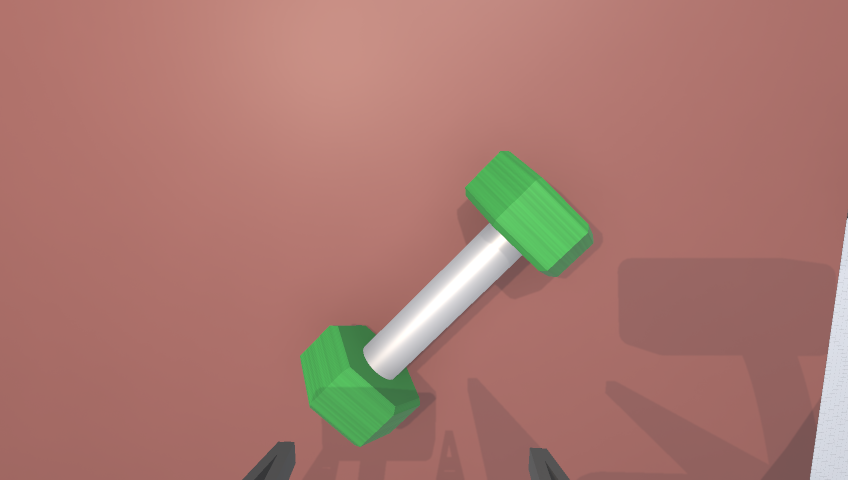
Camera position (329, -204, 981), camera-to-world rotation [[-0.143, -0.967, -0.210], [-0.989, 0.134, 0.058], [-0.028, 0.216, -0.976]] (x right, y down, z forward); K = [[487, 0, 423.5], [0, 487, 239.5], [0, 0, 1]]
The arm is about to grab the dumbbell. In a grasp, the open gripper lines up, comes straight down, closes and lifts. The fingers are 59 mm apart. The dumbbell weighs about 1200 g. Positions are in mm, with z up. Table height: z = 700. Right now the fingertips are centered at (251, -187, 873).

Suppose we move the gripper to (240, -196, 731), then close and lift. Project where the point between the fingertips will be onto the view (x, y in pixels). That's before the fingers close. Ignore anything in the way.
(446, 301)

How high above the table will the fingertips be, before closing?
31 mm

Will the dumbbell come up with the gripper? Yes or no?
No

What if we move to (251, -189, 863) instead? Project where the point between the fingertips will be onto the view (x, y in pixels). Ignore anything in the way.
(421, 432)
